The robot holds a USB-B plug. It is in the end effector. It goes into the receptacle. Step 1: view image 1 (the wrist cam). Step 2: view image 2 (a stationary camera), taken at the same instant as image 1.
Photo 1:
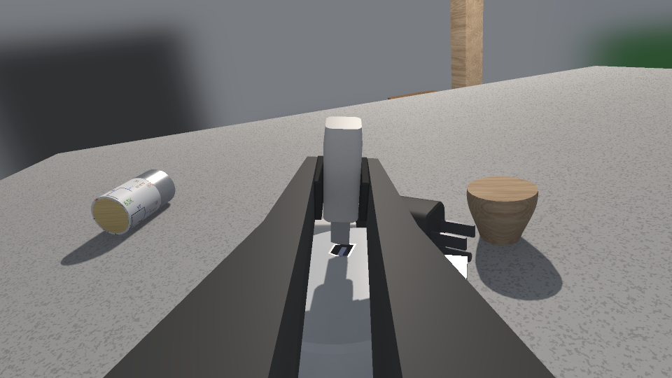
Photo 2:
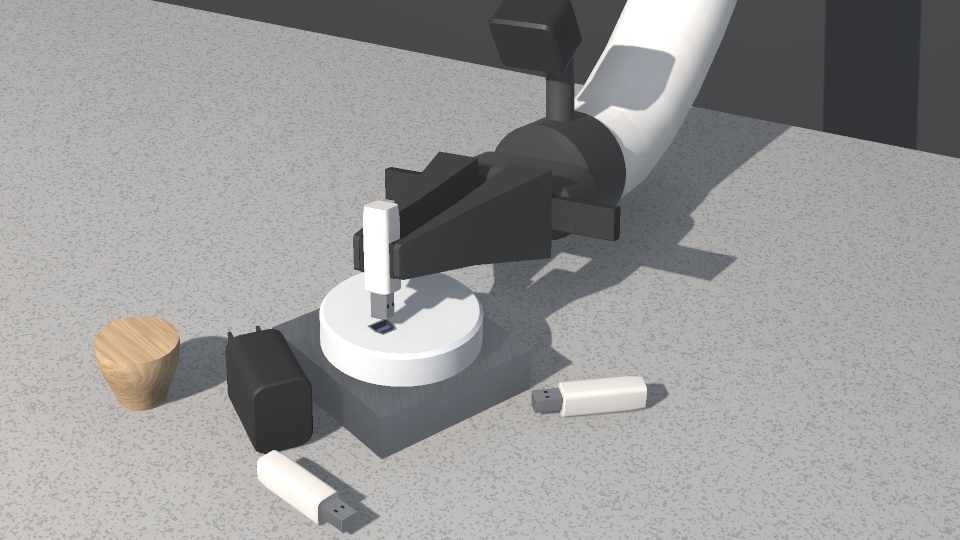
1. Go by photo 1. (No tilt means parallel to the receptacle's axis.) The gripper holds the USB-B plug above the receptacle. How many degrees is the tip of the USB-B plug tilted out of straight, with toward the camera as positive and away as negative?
-11°

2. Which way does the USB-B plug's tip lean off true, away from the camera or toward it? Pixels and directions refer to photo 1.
Away

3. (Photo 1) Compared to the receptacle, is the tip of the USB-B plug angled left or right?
Left.

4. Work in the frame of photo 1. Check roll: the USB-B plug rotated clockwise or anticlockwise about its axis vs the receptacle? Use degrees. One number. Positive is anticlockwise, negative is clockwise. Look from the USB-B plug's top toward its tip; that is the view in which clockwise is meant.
18

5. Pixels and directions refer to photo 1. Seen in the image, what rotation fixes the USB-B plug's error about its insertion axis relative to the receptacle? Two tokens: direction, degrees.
clockwise 18
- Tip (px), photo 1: [340, 238]
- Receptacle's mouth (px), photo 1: [341, 249]
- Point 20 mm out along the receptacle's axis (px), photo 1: [335, 205]
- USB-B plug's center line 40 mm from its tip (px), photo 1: [342, 147]
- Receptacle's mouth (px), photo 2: [383, 327]
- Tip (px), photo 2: [383, 316]
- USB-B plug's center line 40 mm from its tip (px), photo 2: [381, 226]
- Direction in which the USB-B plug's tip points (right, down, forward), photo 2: [0.00, 0.95, 0.33]
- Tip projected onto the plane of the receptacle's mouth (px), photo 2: [383, 326]
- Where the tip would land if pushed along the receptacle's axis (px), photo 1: [341, 249]
